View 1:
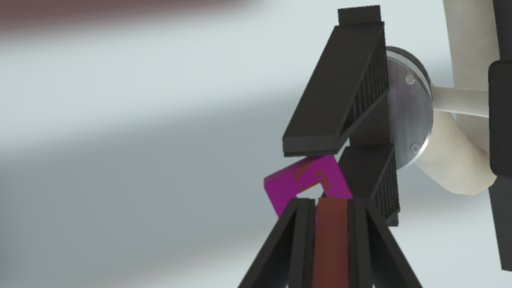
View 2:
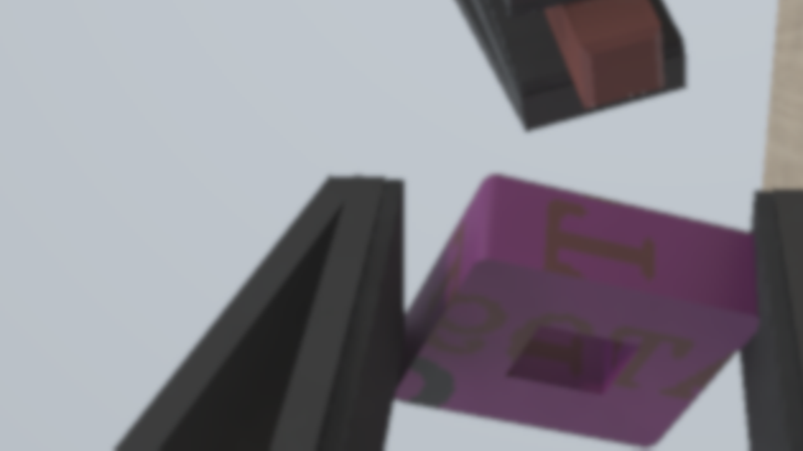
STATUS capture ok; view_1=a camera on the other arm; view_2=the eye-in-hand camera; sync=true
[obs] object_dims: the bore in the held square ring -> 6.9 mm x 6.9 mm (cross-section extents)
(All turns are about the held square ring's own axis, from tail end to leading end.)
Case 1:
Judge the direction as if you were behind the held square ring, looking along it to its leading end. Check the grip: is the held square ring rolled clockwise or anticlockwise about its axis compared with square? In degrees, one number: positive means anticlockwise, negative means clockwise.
-19
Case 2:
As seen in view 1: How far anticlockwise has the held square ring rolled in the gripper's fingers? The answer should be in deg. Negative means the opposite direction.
19
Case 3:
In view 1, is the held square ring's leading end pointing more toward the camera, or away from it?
Toward
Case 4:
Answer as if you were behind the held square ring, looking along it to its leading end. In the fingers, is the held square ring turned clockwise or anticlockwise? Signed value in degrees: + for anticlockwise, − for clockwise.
-19
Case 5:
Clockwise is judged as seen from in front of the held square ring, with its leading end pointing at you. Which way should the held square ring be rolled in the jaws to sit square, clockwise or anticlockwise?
Clockwise
